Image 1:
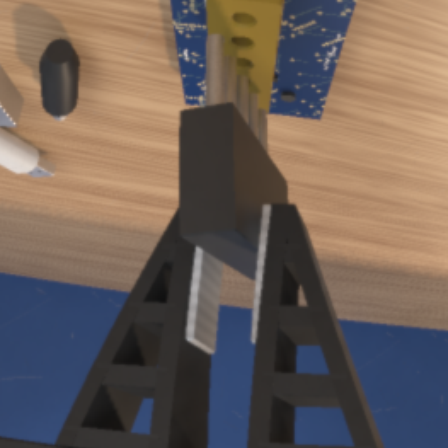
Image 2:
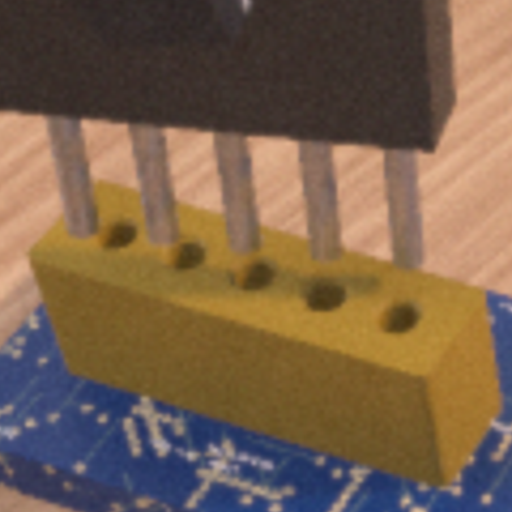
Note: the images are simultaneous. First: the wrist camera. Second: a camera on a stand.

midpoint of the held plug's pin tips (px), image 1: (239, 78)
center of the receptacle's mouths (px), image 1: (241, 63)
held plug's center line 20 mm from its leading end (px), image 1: (241, 175)
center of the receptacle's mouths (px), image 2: (253, 273)
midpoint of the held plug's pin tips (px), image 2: (245, 245)
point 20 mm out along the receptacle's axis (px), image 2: (211, 109)
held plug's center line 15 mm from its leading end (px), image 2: (226, 108)
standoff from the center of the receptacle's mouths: 3 mm
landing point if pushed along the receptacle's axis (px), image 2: (252, 271)
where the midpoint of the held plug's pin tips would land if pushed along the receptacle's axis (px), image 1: (242, 63)

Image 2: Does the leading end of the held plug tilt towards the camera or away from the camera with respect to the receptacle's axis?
towards

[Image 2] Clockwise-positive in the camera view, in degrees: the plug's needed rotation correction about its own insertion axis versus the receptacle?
16°

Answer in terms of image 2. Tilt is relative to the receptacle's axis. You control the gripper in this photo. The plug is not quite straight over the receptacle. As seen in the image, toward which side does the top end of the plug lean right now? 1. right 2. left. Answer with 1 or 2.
1

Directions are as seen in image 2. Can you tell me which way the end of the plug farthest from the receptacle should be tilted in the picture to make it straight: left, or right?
Left
